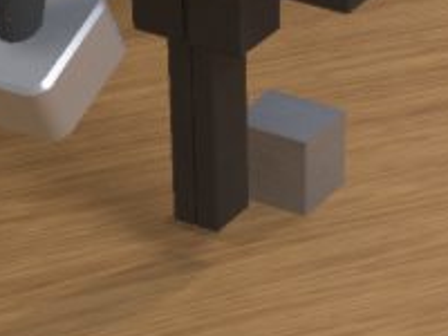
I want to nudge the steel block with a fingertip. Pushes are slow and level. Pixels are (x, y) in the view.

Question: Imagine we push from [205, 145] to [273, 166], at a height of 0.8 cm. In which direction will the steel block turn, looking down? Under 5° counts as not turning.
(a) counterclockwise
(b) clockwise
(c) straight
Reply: c
